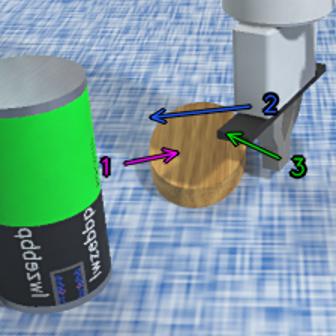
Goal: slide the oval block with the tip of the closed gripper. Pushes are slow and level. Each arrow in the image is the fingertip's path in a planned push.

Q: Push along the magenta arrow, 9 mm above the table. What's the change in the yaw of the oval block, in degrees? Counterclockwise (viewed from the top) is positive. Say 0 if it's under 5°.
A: 0
